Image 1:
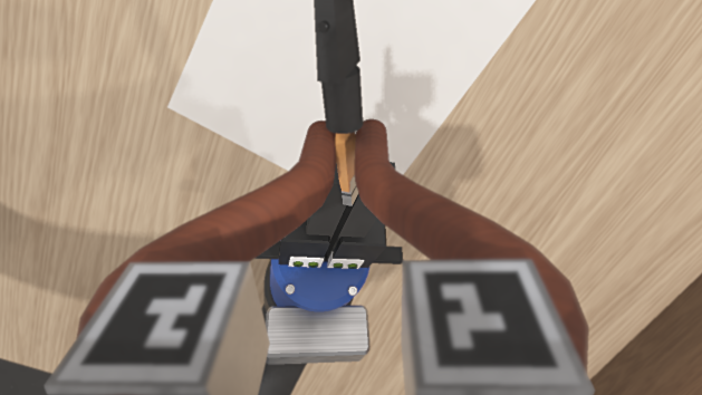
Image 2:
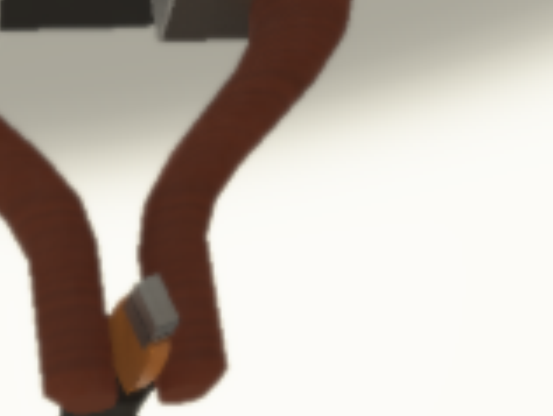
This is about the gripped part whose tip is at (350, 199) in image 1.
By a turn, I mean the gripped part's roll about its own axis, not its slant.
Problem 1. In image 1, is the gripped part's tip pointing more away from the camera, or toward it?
away
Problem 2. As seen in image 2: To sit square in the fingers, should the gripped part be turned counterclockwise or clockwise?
clockwise
